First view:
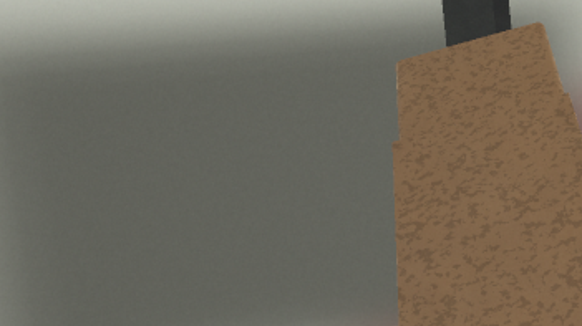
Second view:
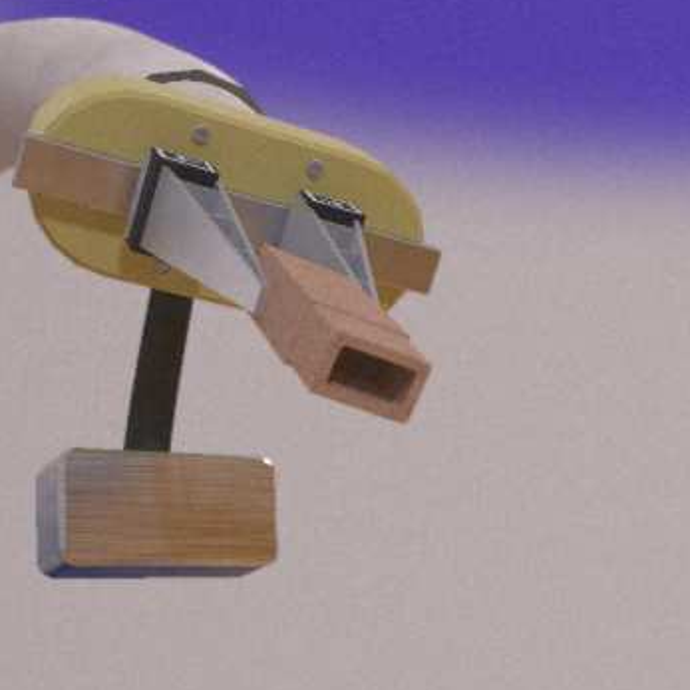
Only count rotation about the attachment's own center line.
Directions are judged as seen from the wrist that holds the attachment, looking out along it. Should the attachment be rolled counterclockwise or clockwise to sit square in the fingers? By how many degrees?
7° clockwise

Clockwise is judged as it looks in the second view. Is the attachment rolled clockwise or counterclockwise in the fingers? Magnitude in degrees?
7° clockwise

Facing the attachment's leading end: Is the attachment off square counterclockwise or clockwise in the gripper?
clockwise
